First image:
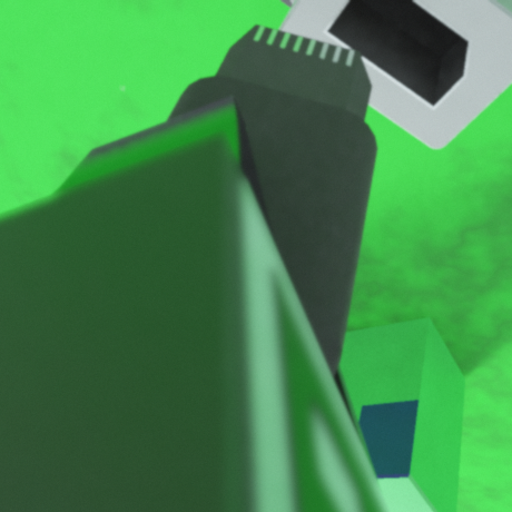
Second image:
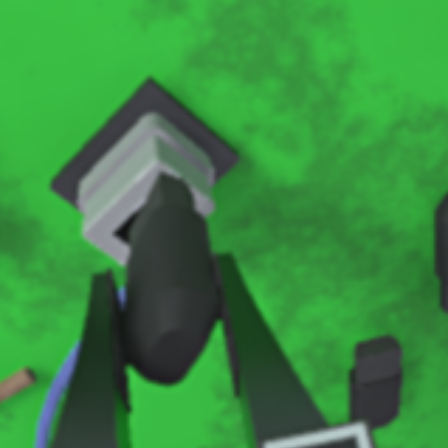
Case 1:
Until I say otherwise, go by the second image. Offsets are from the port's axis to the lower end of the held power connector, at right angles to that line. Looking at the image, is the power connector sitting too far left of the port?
No

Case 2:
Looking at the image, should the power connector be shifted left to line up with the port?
Yes

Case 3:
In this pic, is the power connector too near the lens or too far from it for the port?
Too near

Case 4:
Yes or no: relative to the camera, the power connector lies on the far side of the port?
No

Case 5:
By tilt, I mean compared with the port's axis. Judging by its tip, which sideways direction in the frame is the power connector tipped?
Right

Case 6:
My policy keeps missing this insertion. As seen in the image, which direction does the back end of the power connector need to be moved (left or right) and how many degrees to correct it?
Right, 2 degrees

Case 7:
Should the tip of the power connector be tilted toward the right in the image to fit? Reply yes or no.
no

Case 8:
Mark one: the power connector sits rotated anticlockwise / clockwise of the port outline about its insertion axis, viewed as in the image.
anticlockwise

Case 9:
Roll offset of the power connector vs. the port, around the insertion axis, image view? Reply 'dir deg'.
ccw 20

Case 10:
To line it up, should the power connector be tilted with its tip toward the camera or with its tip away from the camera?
Tilt it 2° with its tip away from the camera.
